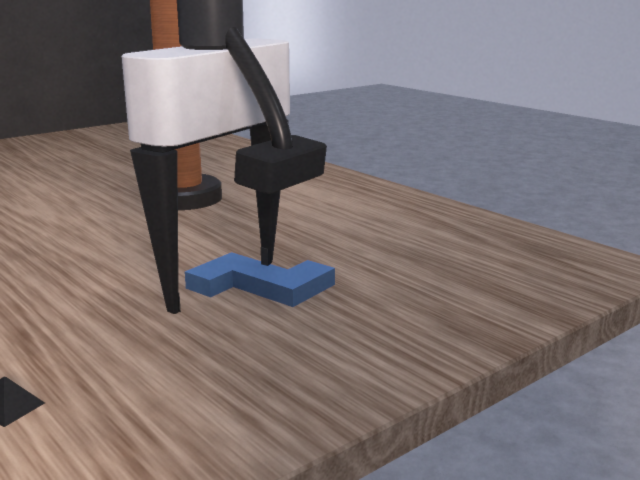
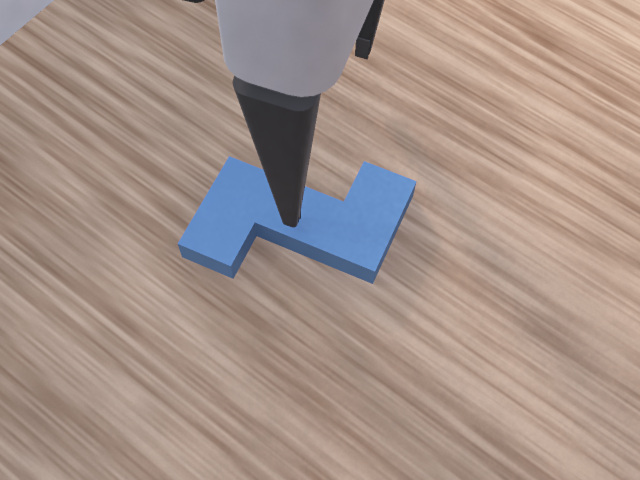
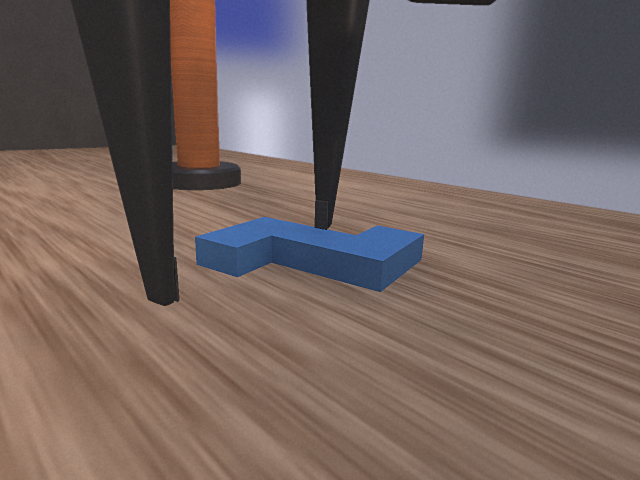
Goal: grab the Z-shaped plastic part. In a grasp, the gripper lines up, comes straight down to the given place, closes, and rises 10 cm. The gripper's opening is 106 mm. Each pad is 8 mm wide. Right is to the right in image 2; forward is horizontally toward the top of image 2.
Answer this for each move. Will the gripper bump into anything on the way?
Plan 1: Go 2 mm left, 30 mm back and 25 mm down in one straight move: Yes
